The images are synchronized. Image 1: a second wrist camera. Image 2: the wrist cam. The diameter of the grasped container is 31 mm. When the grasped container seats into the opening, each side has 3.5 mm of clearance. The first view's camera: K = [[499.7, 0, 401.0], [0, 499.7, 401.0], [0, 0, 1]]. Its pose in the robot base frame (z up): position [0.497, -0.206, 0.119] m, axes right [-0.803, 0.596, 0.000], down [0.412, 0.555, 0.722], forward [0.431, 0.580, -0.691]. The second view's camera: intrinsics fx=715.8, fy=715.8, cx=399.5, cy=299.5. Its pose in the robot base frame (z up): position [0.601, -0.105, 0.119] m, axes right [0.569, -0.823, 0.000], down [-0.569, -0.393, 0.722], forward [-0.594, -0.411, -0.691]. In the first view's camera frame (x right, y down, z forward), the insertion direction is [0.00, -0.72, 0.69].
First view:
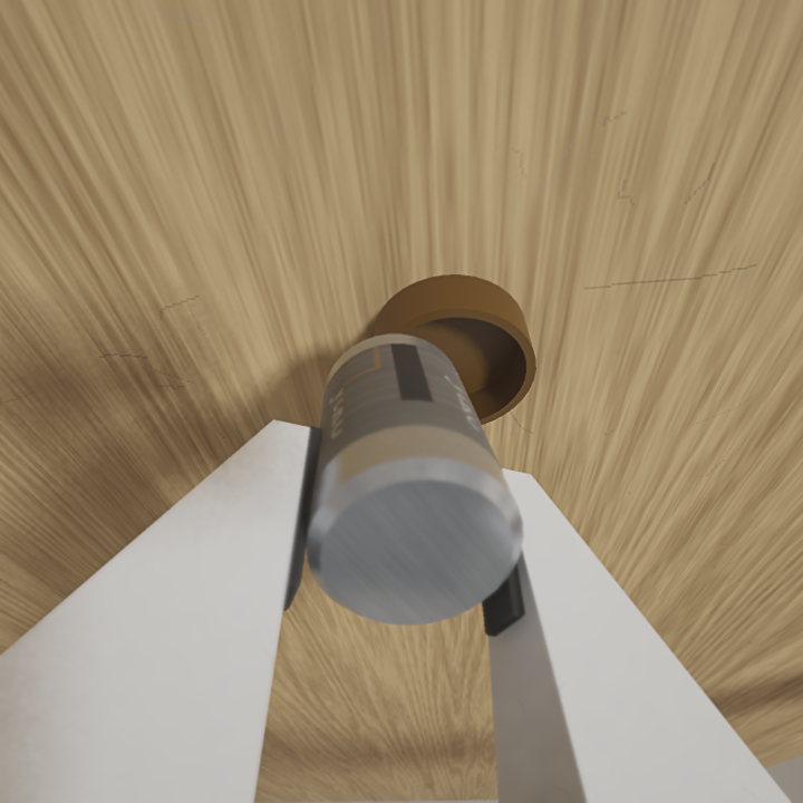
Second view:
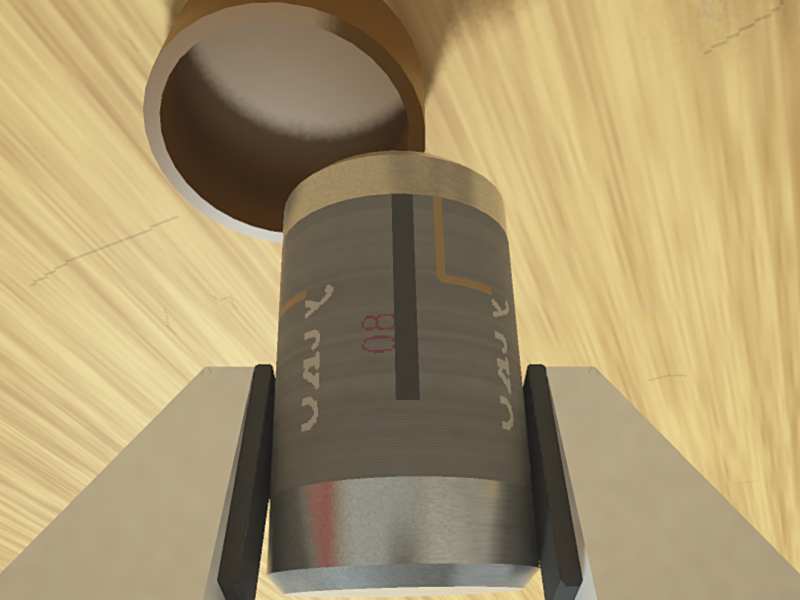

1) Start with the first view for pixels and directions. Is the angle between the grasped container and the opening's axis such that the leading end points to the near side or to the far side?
Far side
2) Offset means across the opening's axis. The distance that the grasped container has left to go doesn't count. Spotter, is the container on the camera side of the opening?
Yes
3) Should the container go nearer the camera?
No
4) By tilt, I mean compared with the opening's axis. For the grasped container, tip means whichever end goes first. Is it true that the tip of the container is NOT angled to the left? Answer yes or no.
no
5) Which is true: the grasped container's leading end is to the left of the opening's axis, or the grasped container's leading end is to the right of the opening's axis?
Left
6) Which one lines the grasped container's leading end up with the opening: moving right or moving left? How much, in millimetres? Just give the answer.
14.6 mm right
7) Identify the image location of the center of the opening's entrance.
[452, 377]
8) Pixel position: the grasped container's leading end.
[392, 395]
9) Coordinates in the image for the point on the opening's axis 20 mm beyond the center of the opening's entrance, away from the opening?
[458, 436]
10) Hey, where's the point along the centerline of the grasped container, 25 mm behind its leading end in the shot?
[402, 455]
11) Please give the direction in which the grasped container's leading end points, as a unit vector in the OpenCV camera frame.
[-0.09, -0.46, 0.89]
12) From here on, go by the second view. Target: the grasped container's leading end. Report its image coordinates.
[394, 207]
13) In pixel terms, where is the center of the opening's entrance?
[286, 140]
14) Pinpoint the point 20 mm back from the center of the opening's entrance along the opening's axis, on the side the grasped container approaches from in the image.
[270, 224]
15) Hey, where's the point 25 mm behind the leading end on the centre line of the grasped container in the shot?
[398, 374]
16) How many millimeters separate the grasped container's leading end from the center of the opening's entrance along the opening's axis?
13.8 mm
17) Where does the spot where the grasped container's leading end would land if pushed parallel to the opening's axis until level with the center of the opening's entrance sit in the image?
[395, 151]
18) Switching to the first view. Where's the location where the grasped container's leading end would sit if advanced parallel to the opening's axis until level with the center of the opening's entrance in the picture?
[393, 355]
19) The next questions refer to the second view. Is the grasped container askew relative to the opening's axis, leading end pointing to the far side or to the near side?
Near side
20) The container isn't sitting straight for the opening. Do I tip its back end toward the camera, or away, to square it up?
Toward
